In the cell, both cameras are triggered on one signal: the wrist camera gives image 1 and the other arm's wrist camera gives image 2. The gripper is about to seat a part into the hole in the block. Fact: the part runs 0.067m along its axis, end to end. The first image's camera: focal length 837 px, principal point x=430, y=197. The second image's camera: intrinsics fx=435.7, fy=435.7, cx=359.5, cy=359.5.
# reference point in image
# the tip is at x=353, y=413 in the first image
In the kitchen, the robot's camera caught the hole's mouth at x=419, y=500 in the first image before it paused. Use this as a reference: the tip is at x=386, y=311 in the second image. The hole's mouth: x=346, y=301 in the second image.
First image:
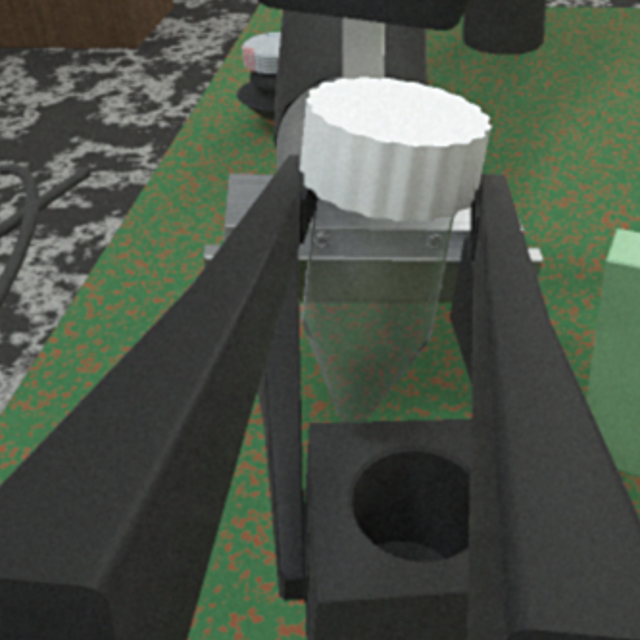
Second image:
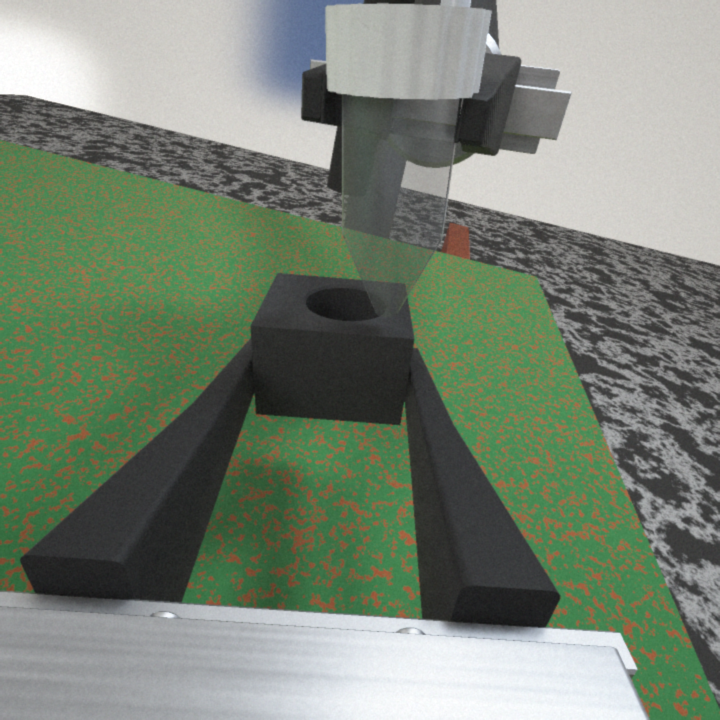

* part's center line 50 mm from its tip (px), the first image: x=386, y=196
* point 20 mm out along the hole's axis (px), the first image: x=431, y=425
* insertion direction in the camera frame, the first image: [-0.12, 0.86, 0.50]
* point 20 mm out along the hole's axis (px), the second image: x=350, y=240
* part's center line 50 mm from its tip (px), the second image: x=400, y=109
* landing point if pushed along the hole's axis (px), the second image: x=384, y=329
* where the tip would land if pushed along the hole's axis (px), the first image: x=351, y=433
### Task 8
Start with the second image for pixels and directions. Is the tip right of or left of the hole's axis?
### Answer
right
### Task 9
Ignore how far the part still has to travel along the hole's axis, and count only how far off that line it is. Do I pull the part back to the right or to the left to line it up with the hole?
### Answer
left
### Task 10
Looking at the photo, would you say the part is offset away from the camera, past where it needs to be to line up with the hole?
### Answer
No
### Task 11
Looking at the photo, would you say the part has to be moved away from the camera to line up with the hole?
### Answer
Yes
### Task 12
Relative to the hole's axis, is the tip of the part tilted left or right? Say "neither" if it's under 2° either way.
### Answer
right
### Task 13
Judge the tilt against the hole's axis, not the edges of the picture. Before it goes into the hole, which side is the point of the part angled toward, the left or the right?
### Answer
It's angled toward the right.
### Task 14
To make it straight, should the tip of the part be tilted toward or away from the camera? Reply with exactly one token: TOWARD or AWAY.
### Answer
TOWARD
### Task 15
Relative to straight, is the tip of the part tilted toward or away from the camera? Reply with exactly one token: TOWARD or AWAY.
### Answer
AWAY
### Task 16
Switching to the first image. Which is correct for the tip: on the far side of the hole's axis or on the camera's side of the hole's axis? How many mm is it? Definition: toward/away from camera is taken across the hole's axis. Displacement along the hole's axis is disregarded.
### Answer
far side, 14.6 mm
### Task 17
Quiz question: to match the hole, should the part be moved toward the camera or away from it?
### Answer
Toward it
